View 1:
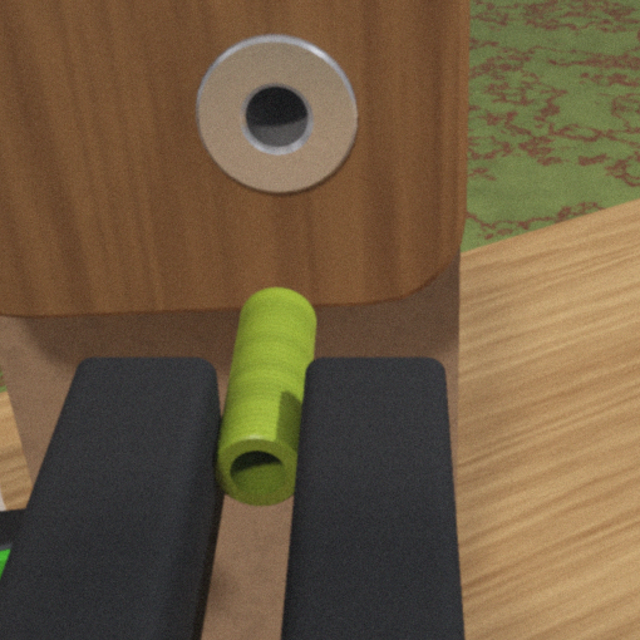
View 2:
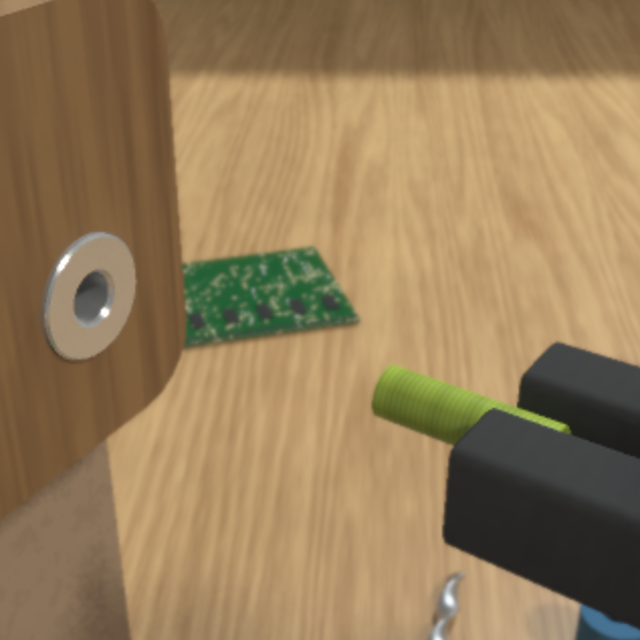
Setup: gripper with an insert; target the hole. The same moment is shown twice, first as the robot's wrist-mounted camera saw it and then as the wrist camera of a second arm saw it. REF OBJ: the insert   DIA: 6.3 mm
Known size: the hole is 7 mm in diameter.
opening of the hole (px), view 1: (276, 119)
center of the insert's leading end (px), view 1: (278, 321)
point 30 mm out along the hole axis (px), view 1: (265, 245)
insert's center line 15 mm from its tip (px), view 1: (264, 426)
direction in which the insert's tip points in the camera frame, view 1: [0.00, -0.62, 0.79]
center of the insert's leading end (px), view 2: (386, 390)
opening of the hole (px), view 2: (94, 298)
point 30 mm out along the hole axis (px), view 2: (277, 363)
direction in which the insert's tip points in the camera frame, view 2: [-0.79, -0.27, 0.55]
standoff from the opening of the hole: 43.8 mm
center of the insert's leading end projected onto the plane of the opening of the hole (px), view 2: (102, 292)
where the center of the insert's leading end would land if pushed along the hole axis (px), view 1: (291, 118)
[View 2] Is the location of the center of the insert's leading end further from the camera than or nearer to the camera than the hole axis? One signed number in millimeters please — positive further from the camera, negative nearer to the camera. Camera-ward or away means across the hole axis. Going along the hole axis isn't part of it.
1.3
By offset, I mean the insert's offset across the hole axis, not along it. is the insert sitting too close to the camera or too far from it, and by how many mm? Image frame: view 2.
too far from the camera, 1.3 mm
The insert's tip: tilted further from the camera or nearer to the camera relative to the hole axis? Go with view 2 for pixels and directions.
further
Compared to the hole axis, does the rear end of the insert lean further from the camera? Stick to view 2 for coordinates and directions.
no
